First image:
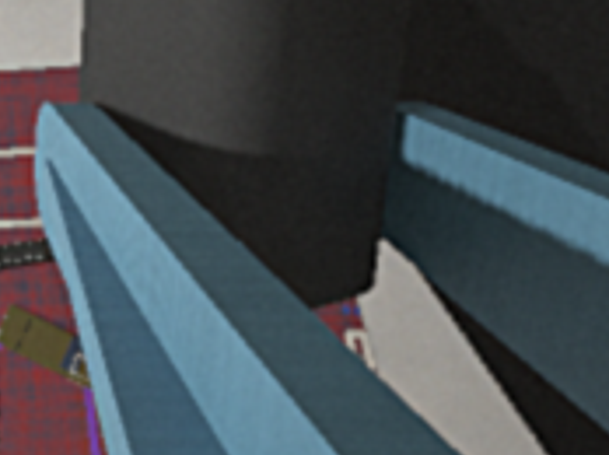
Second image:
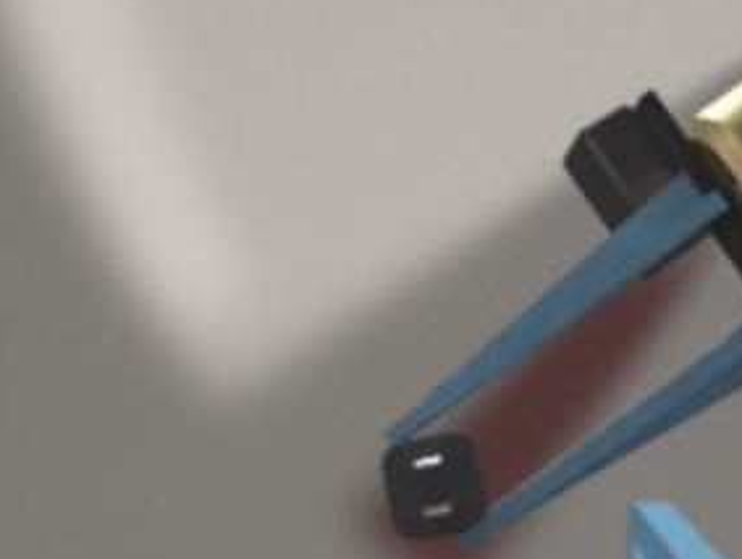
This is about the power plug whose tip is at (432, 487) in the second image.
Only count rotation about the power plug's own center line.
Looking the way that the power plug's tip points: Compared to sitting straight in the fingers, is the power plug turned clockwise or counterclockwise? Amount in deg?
Counterclockwise, 24.1°
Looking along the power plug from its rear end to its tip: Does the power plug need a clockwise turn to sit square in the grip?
Yes
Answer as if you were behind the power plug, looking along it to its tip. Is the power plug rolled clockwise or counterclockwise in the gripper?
Counterclockwise
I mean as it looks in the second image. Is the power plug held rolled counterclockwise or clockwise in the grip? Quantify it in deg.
Clockwise, 24.1°
